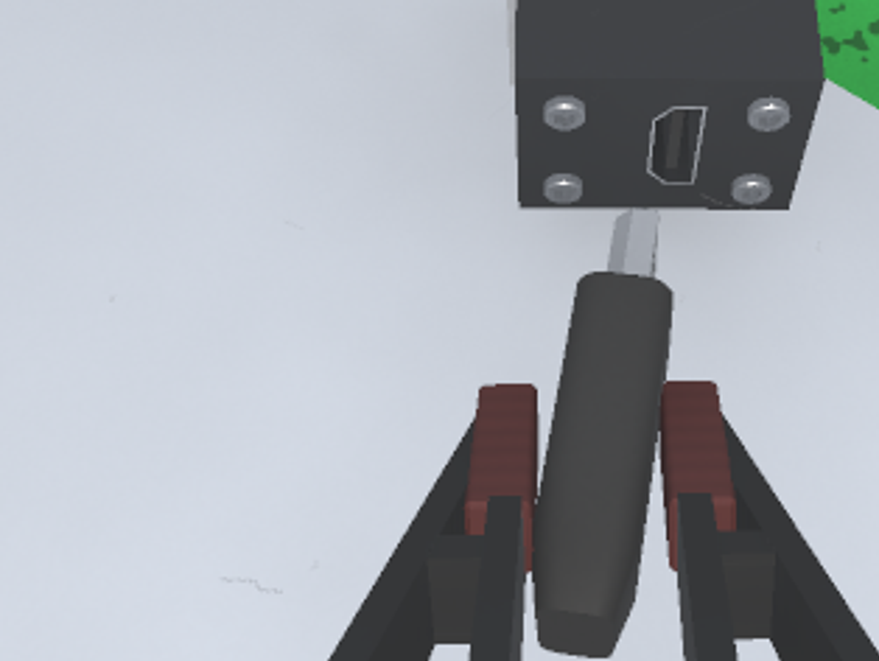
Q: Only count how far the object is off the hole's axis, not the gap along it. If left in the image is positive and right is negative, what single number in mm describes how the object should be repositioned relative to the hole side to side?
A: -5 mm

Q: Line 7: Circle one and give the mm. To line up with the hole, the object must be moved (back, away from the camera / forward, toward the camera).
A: Back, away from the camera, 6 mm

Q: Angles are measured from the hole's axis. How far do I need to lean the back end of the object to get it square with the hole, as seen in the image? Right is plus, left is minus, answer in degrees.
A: 9°

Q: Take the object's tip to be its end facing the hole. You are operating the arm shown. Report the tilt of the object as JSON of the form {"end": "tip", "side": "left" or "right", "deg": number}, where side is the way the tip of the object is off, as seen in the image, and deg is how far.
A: {"end": "tip", "side": "right", "deg": 9}

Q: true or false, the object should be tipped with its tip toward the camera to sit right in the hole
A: true
